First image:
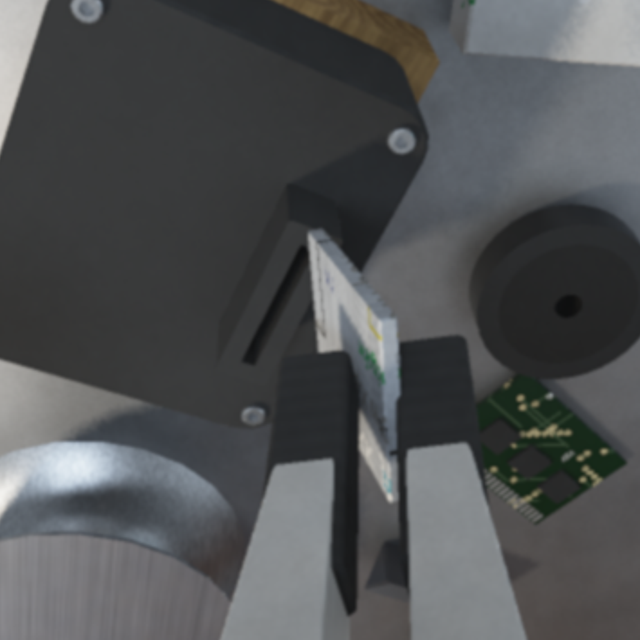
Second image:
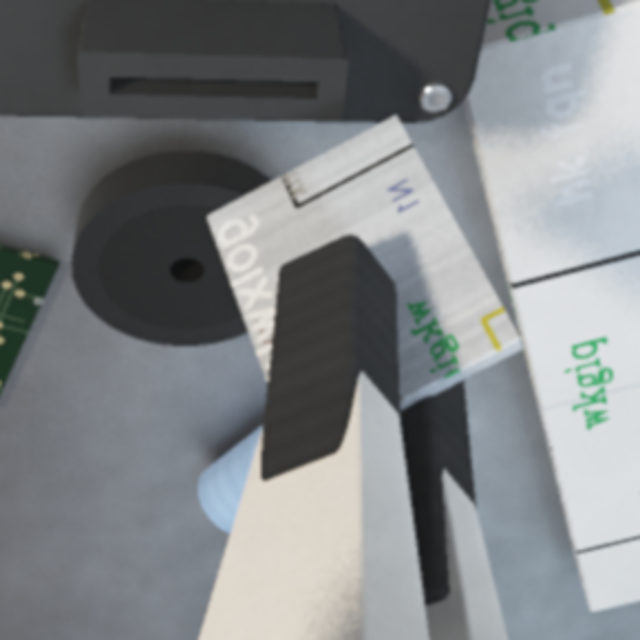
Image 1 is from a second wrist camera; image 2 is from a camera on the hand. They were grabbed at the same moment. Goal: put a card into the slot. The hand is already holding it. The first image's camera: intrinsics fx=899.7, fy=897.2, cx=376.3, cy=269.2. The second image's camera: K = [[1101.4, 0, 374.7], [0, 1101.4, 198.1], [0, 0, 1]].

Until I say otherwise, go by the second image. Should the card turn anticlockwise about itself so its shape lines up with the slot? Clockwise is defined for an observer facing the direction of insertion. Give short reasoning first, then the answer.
Across its leading end, its midline runs from [210, 219] to [398, 119]
Matched to the slot, that would run from [199, 187] to [402, 153]
So it's rolled about 28° anticlockwise
Answer: no
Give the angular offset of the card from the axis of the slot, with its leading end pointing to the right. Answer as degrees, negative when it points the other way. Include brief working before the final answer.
Leading end at [304, 170]
30 mm back along its center line: [402, 385]
If it were straight, that would be at [327, 373]
The difference has a component of 77.2 px to the right
At about 10.63 px/mm, that's 77.2 / 10.63 = 7.3 mm
Its tail end leans asin(7.3 / 30) = 14° that way, so its leading end points to the left
Answer: -14
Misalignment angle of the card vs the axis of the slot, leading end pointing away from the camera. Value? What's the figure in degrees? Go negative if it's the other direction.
-8
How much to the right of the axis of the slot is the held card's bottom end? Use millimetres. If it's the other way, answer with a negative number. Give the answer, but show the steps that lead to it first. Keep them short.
Leading end at [304, 170], slot at [214, 88]
Gap along the axis ≈ 11.9 mm
Pushed straight in, it lands at [297, 108]
Its miss has a component of 80.8 px to the right
Scale that way ≈ 8.44 px/mm
Offset = 80.8 / 8.44 = 9.6 mm
Answer: 9.6
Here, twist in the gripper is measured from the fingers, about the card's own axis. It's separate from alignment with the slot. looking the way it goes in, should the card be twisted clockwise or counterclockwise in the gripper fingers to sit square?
counterclockwise
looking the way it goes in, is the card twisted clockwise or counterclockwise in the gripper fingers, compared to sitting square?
clockwise
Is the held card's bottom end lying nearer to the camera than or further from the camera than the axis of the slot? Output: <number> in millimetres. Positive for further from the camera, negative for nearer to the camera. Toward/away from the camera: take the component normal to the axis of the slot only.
3.6
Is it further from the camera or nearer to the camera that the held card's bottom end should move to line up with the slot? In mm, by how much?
nearer, 3.6 mm
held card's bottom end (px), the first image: [321, 307]
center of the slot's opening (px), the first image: [276, 307]
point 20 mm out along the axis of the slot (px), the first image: [278, 387]
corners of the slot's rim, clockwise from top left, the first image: [300, 244], [315, 250], [254, 366], [240, 361]
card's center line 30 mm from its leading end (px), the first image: [388, 405]
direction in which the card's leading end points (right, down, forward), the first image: [-0.31, -0.34, 0.89]
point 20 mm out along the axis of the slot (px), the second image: [216, 197]
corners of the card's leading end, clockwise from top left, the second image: [206, 215], [395, 114], [401, 125], [214, 224]
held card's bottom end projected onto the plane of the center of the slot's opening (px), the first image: [317, 264]
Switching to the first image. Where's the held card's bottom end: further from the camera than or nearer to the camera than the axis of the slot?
nearer
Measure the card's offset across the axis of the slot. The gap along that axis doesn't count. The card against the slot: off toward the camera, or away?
toward the camera
